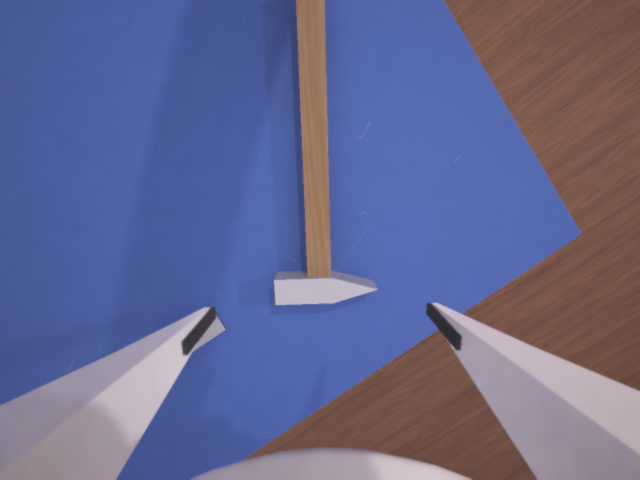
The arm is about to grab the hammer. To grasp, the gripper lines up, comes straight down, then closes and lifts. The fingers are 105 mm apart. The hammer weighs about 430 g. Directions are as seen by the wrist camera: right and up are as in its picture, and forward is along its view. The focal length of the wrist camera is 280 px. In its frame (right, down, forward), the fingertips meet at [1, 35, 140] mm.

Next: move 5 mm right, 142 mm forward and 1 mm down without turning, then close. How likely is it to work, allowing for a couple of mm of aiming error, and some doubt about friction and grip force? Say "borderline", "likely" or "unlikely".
likely

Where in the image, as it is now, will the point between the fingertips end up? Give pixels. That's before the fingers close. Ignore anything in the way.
[325, 275]
